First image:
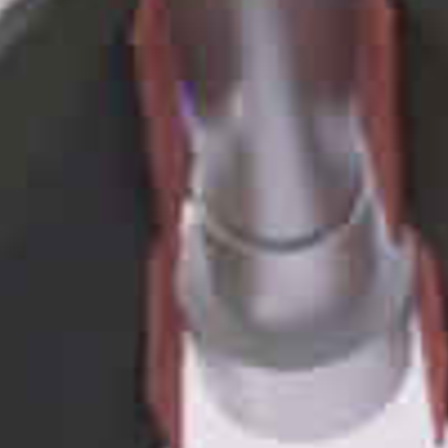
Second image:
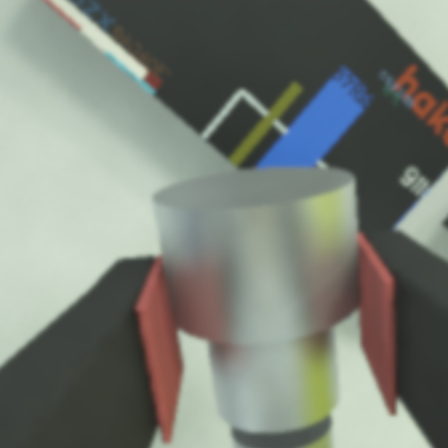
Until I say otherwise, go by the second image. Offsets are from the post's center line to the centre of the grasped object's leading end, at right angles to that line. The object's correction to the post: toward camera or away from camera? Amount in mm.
Toward camera, 2.7 mm.
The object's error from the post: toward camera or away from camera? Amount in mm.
Away from camera, 2.7 mm.
